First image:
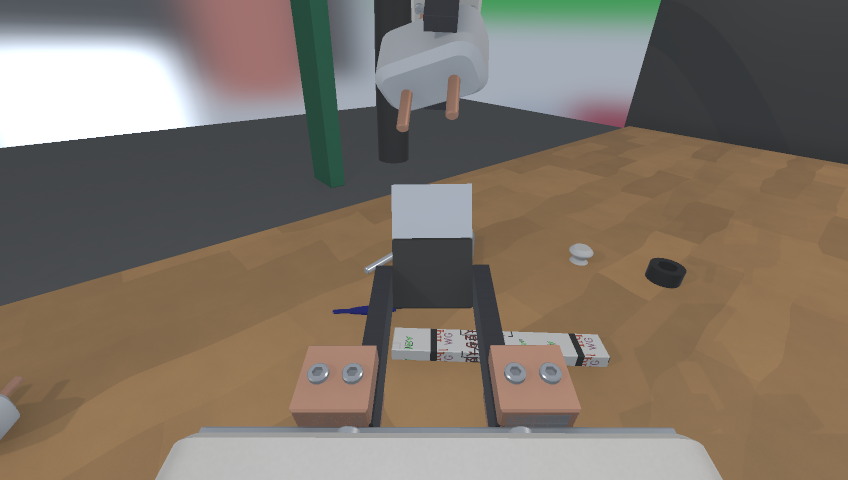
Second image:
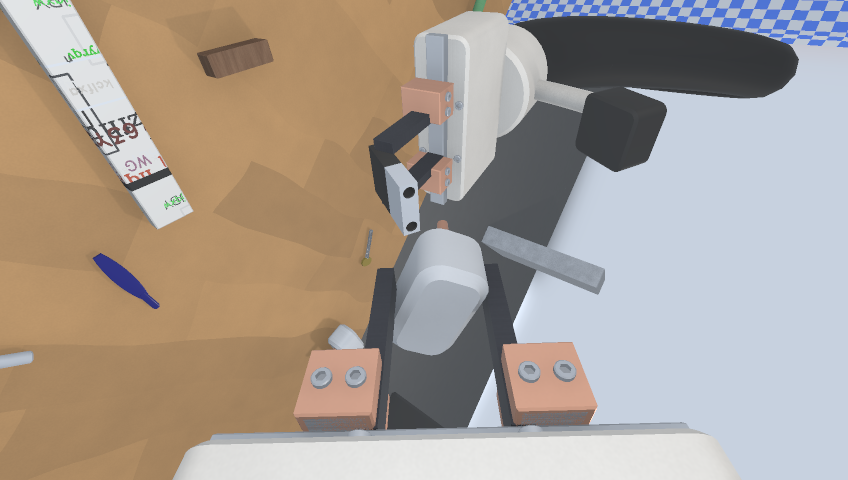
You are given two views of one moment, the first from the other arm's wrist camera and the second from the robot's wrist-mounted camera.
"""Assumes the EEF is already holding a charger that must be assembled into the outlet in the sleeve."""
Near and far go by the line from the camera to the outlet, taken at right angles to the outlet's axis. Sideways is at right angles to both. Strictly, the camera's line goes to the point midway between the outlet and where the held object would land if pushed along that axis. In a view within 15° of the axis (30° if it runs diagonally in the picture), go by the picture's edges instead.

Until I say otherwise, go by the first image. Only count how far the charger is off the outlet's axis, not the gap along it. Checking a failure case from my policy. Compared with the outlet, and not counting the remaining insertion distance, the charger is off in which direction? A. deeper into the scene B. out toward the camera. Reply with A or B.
B

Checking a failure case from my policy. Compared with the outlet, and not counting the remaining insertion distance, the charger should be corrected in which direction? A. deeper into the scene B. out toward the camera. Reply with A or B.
A

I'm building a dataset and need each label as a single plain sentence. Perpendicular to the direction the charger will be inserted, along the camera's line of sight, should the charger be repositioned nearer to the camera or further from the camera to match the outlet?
It should be repositioned further from the camera.

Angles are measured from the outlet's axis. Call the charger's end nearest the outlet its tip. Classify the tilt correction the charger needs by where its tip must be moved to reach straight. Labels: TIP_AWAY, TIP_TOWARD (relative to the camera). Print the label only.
TIP_AWAY

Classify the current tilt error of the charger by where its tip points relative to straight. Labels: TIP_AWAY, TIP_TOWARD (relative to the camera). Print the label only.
TIP_TOWARD

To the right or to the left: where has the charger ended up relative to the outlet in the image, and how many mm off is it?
To the left, 1.6 mm

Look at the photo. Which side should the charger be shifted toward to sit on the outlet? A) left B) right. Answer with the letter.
B

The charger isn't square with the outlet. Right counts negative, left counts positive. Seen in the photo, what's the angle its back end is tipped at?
-5°

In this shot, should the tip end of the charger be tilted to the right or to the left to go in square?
It should be tilted to the right.

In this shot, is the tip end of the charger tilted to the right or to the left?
It's tilted to the left.
